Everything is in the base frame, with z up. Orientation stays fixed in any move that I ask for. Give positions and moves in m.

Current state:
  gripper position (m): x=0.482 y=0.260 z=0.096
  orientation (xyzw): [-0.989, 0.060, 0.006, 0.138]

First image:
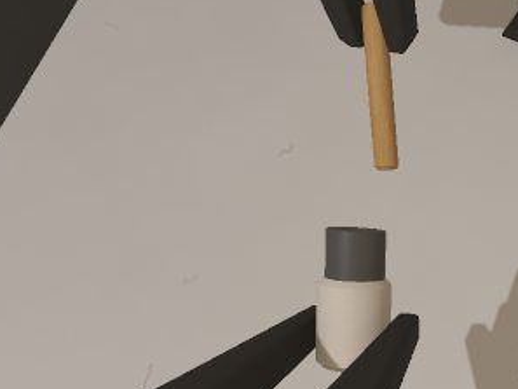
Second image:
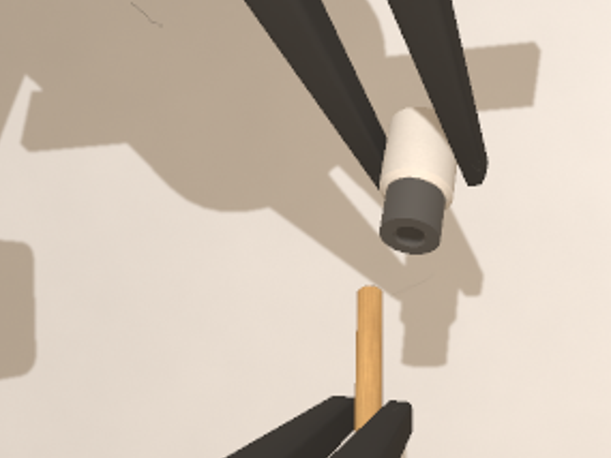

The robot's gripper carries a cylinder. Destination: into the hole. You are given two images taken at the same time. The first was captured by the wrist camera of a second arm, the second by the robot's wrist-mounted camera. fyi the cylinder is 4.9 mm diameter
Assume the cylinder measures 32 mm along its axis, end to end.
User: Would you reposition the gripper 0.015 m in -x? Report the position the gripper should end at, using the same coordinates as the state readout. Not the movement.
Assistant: x=0.467 y=0.260 z=0.096
